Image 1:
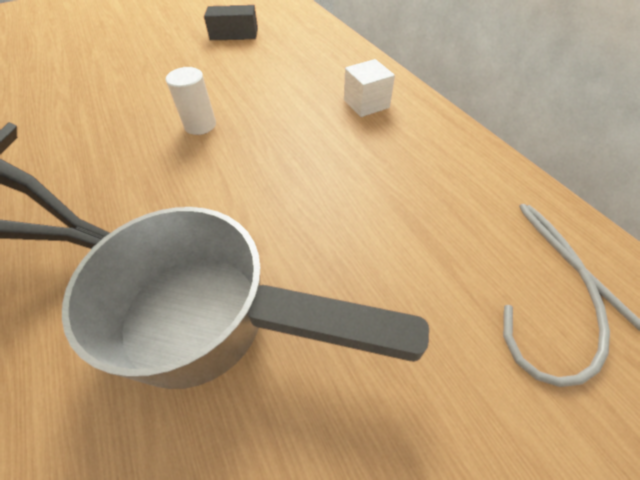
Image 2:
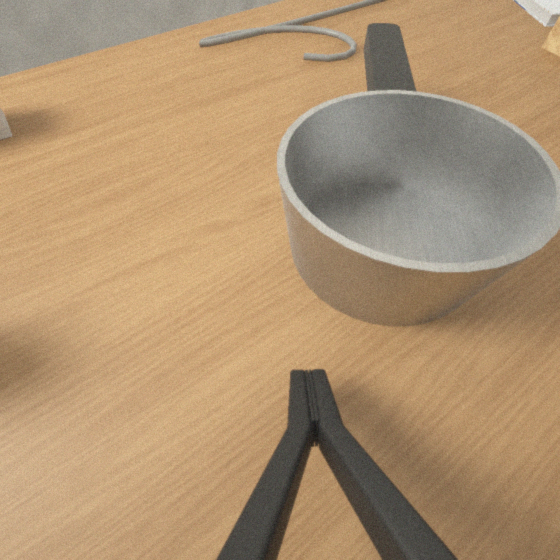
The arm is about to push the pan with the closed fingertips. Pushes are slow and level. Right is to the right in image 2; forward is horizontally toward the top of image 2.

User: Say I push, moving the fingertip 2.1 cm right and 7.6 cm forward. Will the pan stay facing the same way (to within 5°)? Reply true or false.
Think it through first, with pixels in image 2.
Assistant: The push goes from [307, 381] to [340, 234].
In image 2, it goes mostly up.
The center of mass is at [390, 206]. Projected to the push's height, it's at [386, 217].
The push's line passes left of the center of mass.
Pushing up, left of the center of mass, turns it clockwise.
Answer: false
